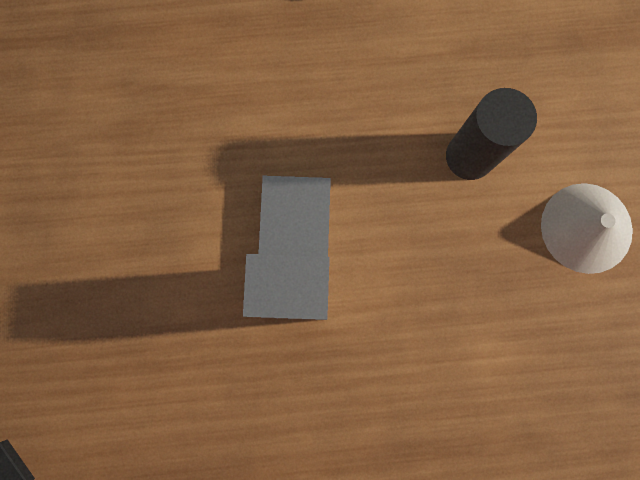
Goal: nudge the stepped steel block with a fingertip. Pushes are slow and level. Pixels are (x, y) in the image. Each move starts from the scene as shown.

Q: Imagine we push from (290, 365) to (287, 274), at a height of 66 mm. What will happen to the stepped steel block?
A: It slides along with almost no turn.

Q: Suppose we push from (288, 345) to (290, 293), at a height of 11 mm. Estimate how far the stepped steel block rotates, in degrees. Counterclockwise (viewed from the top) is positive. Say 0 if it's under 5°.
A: 0

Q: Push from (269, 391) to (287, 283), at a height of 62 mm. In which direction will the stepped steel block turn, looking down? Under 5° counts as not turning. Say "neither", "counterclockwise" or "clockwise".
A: neither

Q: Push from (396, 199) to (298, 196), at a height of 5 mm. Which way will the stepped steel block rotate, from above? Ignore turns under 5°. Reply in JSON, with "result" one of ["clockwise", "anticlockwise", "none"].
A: {"result": "anticlockwise"}

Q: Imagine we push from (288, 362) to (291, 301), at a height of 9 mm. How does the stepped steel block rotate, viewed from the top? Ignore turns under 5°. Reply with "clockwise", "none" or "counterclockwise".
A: none

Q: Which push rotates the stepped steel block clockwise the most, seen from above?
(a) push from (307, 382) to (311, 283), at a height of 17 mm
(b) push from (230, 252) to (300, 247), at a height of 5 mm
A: (b)
